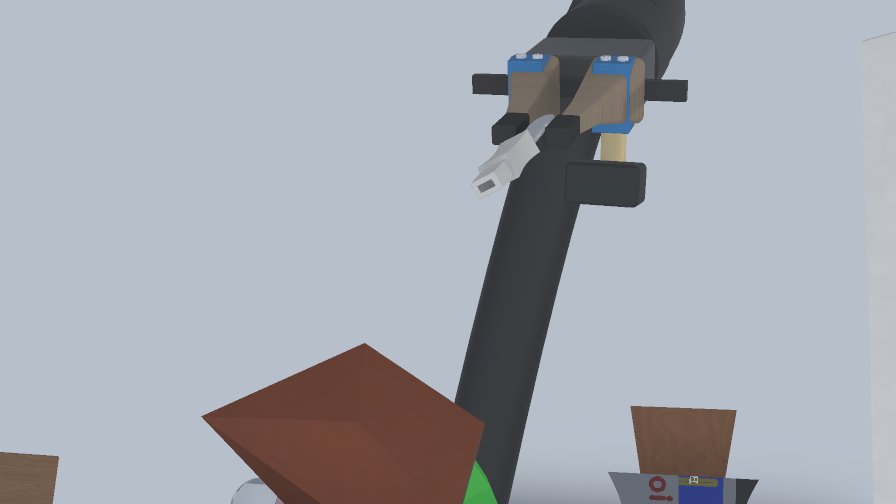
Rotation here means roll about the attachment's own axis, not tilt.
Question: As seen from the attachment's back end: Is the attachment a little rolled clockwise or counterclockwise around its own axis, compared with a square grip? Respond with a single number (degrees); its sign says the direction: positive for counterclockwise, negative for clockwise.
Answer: -29
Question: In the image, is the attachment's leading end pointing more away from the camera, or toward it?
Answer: toward
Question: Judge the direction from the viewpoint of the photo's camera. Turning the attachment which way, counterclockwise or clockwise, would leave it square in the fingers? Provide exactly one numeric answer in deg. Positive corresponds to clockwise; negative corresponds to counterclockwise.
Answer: +29
